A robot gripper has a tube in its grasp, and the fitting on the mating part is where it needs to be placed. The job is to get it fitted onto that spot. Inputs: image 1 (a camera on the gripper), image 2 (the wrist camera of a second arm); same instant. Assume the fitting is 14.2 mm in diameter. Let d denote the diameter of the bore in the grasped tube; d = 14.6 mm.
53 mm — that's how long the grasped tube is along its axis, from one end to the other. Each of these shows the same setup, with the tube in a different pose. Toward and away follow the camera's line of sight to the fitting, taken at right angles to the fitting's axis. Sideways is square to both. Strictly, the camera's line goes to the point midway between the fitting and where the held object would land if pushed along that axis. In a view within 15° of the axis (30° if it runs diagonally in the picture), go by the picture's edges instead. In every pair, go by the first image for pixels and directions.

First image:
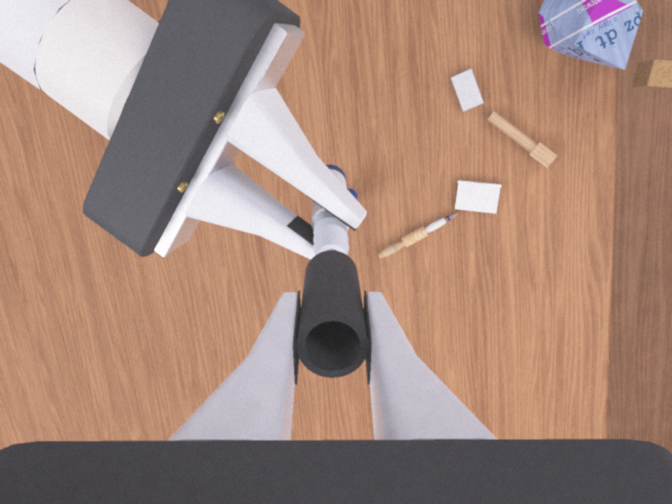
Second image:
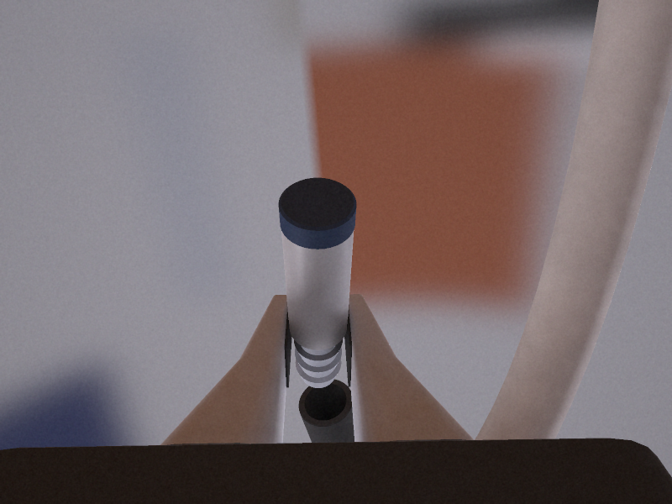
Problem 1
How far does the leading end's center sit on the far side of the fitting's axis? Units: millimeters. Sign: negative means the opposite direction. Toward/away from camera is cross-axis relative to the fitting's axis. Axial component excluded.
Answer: -2.9

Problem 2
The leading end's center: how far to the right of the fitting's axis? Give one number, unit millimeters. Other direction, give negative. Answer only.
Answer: -0.1

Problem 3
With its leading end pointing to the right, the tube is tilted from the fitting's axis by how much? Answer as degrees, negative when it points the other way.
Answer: 0
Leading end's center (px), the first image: [331, 274]
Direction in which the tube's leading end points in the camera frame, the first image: [-0.01, -0.32, 0.95]

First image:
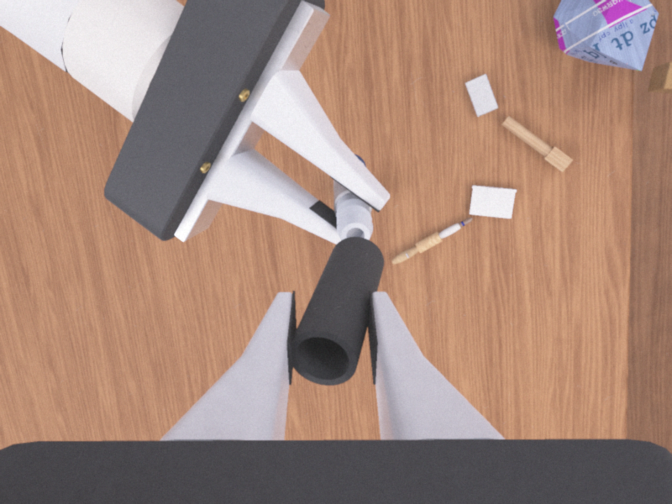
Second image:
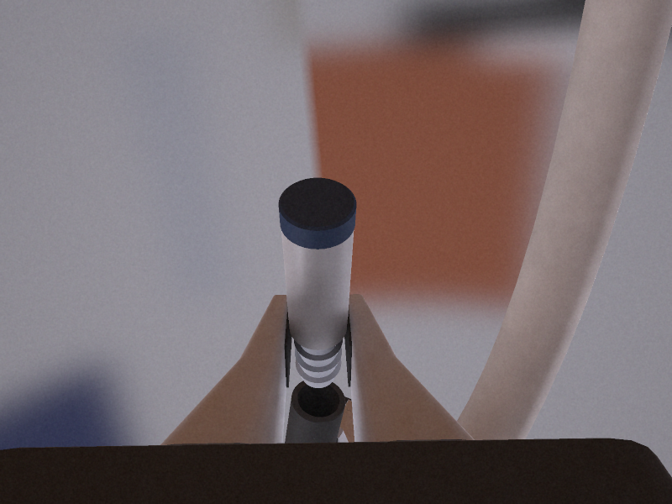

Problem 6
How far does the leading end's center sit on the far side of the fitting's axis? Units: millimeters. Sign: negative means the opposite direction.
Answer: 0.0

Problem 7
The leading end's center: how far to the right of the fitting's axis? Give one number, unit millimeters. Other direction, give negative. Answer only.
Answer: 0.0

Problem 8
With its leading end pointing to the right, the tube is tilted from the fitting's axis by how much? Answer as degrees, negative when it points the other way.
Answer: +13
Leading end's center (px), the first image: [357, 260]
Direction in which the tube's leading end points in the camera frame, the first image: [0.22, -0.49, 0.84]

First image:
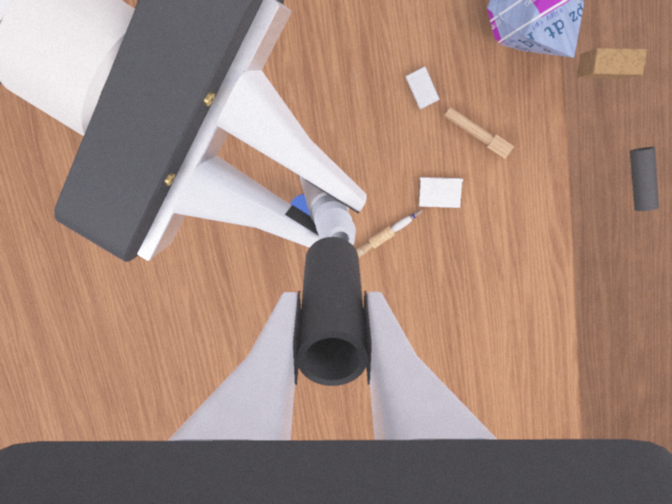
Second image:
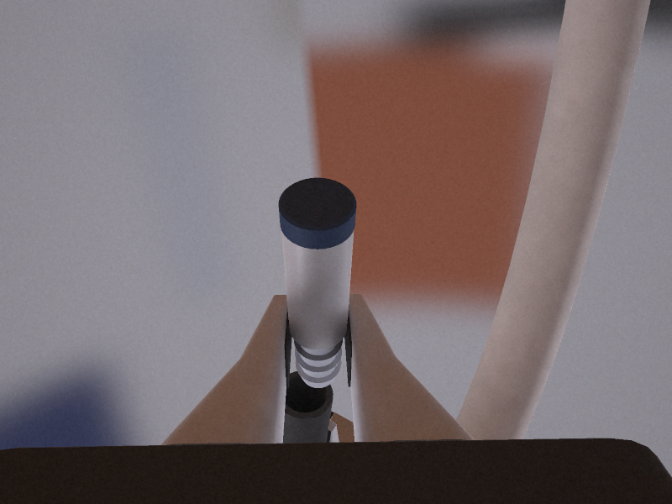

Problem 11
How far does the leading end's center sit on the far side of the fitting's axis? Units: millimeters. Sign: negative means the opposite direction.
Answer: +1.3

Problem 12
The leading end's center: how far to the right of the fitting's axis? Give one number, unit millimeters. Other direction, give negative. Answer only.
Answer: -4.9

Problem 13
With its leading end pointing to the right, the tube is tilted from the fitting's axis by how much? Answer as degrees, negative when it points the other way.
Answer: +8
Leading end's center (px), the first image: [332, 259]
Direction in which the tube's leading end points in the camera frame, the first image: [0.00, -0.50, 0.87]

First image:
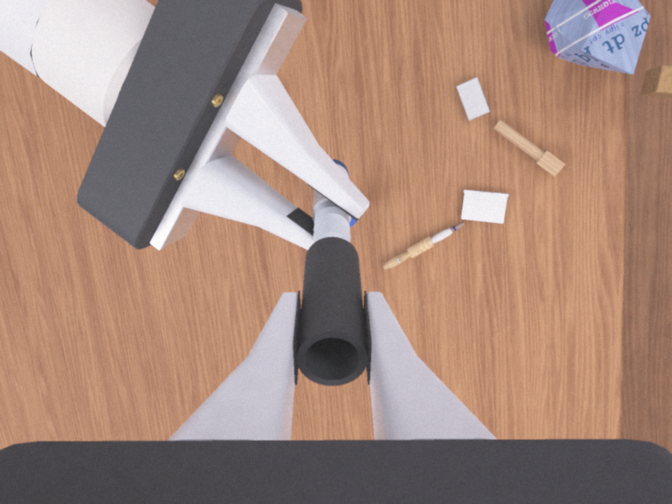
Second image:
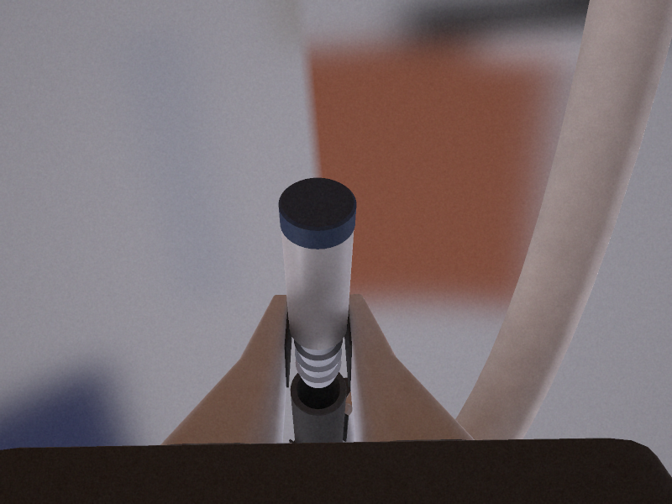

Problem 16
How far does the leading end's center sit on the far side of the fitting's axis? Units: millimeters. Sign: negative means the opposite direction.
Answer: 0.0

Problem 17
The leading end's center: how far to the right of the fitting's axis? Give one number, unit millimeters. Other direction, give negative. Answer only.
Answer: 0.0

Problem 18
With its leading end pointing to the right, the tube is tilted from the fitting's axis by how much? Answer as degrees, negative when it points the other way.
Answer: 0
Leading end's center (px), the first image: [332, 259]
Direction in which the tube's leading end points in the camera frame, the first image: [0.00, -0.50, 0.87]

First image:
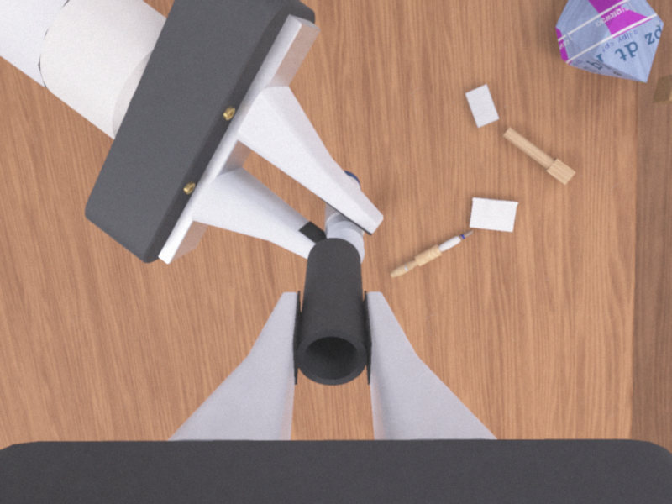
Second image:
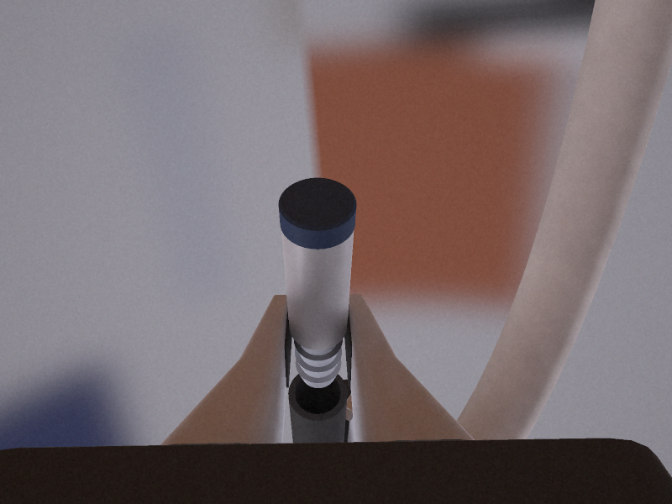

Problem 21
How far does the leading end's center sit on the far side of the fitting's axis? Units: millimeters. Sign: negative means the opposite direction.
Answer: -2.6

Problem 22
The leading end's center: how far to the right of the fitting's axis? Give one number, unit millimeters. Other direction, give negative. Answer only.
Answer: -4.2

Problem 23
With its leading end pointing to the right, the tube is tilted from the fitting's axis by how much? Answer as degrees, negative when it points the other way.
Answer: +1
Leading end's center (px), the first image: [334, 261]
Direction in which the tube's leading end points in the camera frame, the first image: [0.01, -0.48, 0.88]

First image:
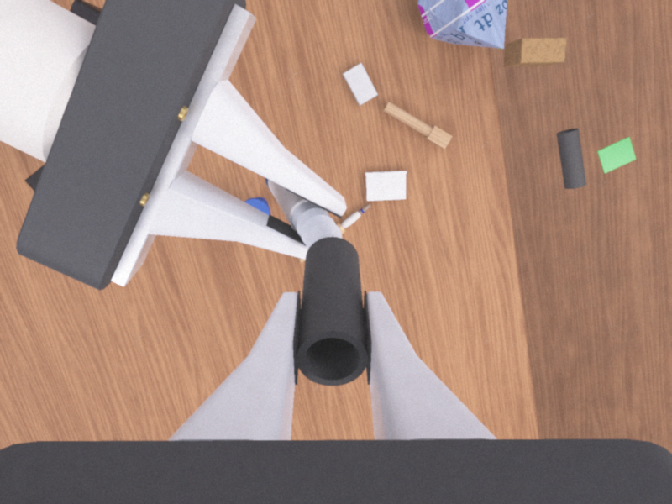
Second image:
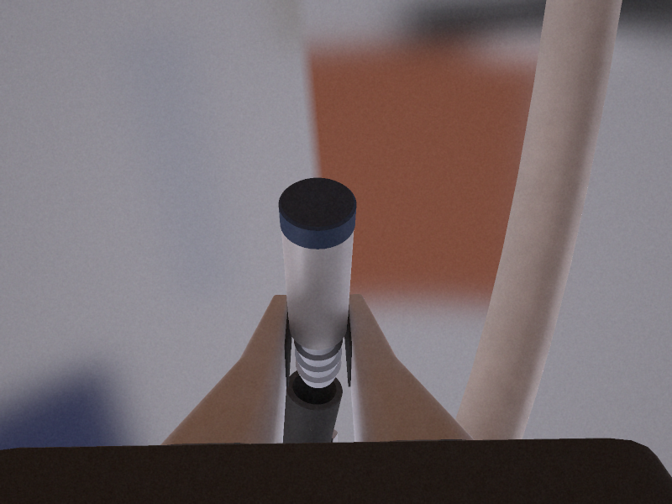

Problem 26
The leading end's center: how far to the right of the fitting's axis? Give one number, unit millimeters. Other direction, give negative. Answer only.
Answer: -1.6

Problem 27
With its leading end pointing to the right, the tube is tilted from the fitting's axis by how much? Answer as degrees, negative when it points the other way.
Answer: +16
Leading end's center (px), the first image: [332, 259]
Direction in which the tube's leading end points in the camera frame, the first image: [0.00, -0.50, 0.87]
